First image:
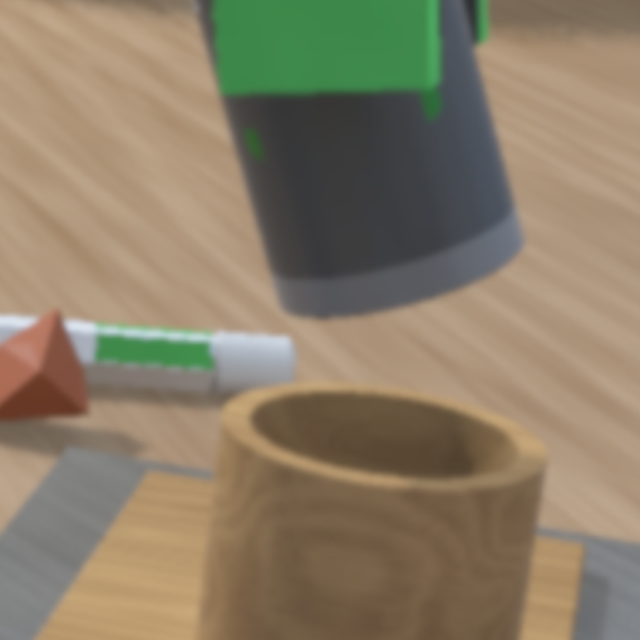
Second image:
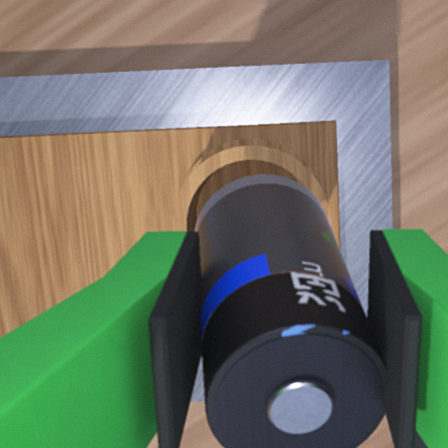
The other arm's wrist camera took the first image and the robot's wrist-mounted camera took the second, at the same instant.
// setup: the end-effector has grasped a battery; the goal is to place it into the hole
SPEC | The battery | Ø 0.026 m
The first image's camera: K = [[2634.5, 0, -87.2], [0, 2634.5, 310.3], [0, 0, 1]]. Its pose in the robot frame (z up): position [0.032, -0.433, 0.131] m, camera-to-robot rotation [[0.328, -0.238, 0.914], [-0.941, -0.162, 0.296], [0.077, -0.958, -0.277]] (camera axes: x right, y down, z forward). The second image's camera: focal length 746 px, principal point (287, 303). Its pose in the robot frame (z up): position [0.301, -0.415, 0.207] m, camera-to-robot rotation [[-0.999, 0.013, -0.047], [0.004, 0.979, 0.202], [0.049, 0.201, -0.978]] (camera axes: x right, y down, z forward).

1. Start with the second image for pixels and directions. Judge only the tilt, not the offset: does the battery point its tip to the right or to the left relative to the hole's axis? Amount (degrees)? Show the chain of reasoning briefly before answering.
Tip at (261, 235)
50 mm back along its center line: (299, 404)
If it were straight, that would be at (267, 279)
The difference has a component of 33.2 px to the right
At about 7.5 px/mm, that's 33.2 / 7.5 = 4.4 mm
Its rear end leans asin(4.4 / 50) = 5° that way, so its tip points to the left
So: Left, 5°
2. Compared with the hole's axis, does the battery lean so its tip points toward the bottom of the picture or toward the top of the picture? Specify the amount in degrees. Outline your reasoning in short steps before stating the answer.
Tip at (261, 235)
50 mm back along its center line: (299, 404)
If it were straight, that would be at (267, 279)
The difference has a component of 131.5 px toward the bottom of the picture
At about 7.28 px/mm, that's 131.5 / 7.28 = 18.1 mm
Its rear end leans asin(18.1 / 50) = 21° that way, so its tip points toward the top of the picture
So: Up, 21°
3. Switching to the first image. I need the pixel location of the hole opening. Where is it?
(383, 433)
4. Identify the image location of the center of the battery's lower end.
(401, 274)
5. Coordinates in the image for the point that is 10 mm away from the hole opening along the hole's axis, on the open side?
(395, 343)
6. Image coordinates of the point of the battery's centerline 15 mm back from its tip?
(363, 138)
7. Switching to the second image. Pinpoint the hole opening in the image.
(252, 226)
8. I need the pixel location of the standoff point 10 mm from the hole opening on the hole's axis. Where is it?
(252, 231)
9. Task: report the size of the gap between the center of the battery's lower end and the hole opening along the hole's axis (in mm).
17.9 mm
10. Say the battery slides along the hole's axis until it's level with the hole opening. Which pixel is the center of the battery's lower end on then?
(260, 226)
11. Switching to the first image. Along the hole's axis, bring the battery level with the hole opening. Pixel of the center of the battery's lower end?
(379, 437)
